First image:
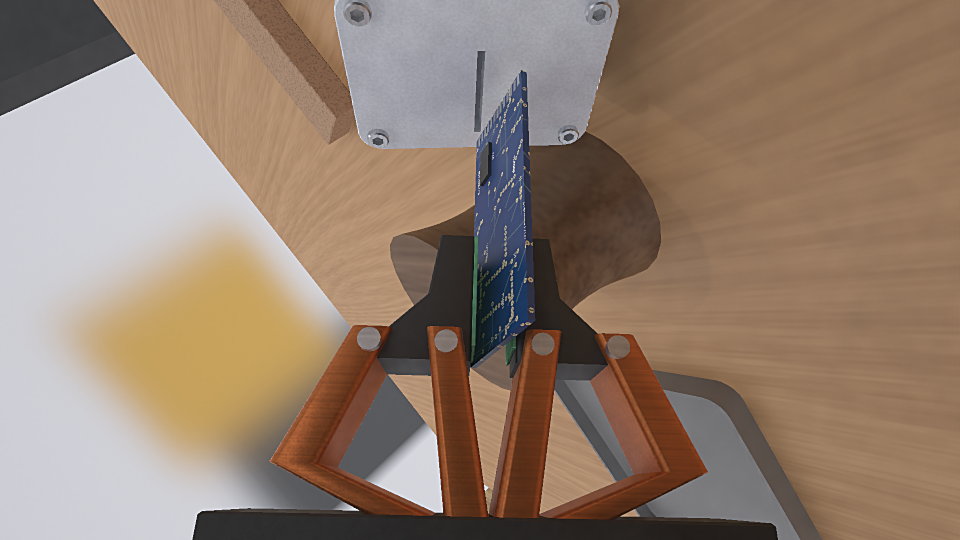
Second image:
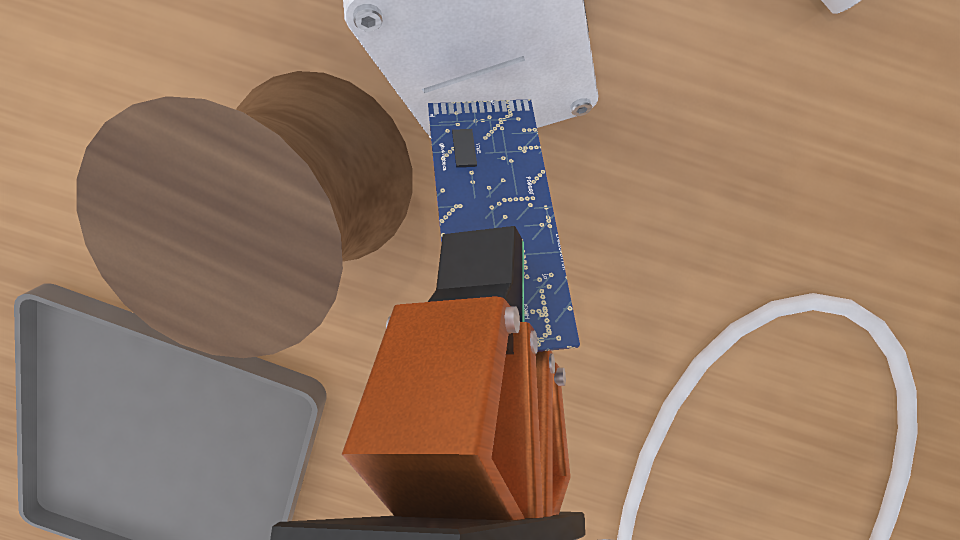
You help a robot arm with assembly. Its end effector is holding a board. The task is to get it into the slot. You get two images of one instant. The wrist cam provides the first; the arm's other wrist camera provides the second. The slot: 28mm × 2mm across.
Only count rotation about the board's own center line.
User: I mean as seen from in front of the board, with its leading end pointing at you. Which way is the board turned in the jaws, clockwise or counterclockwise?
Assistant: Counterclockwise
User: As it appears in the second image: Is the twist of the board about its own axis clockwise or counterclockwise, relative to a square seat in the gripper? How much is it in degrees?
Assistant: Clockwise, 21.5°
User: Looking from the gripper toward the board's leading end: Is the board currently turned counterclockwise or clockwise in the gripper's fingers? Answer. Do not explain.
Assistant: Clockwise
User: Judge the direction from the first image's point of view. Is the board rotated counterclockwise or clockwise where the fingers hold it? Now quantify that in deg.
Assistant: Clockwise, 21.5°
